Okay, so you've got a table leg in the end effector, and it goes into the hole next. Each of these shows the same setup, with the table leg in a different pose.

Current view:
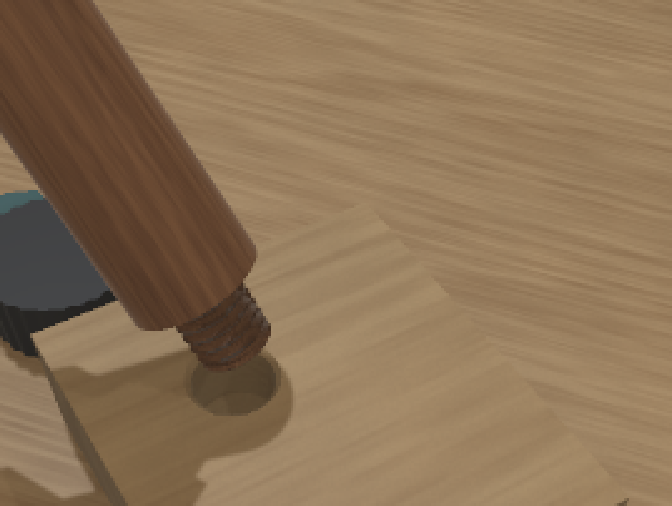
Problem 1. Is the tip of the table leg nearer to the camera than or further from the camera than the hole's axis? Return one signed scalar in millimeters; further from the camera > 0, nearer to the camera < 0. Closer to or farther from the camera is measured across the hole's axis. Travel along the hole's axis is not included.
0.2
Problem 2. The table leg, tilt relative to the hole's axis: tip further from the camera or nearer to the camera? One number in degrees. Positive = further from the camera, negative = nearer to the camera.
-18.6
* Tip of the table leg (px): (237, 346)

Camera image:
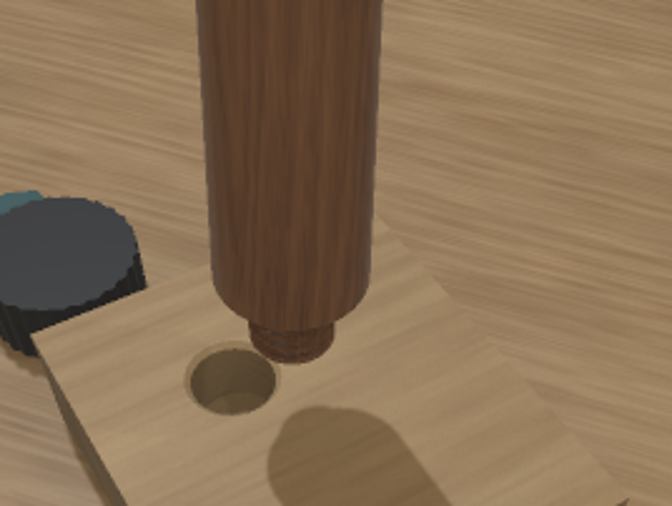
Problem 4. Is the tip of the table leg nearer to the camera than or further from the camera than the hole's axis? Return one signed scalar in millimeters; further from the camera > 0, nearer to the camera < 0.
-8.2
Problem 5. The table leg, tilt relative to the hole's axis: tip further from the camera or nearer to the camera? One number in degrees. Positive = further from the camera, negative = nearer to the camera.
0.9
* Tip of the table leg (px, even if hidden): (291, 333)

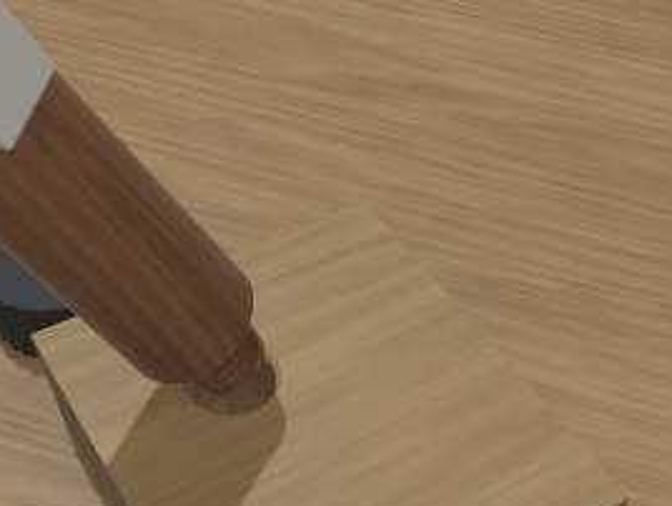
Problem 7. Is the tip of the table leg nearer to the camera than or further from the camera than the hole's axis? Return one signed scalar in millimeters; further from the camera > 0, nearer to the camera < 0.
0.1
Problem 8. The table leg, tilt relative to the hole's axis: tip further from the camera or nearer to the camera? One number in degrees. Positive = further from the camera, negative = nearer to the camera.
5.1
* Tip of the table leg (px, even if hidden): (231, 361)

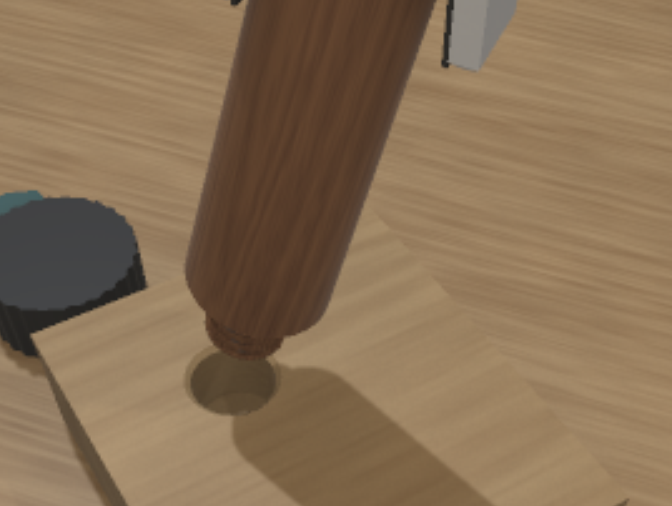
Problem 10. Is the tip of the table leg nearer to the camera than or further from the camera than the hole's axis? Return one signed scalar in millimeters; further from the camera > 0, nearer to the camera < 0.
1.4
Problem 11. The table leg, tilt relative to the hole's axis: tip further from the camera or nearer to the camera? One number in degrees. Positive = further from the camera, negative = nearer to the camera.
7.8
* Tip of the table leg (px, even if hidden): (244, 328)

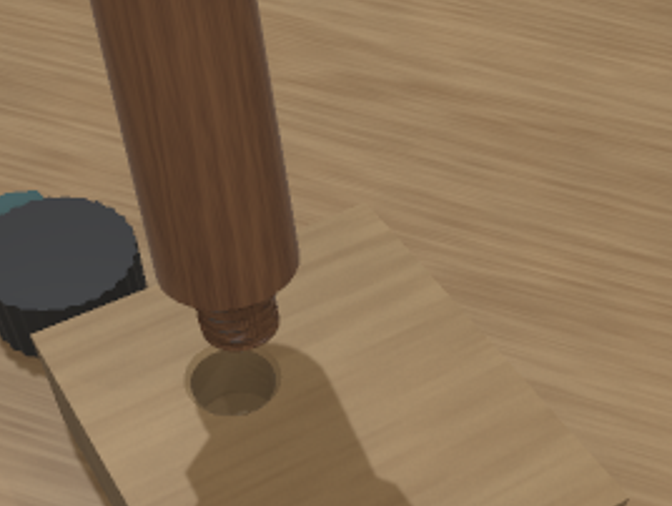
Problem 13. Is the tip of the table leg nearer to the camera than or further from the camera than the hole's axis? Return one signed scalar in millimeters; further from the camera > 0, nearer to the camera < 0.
3.6
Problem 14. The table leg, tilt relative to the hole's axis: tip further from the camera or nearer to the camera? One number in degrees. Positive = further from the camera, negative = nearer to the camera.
-5.7
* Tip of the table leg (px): (240, 325)
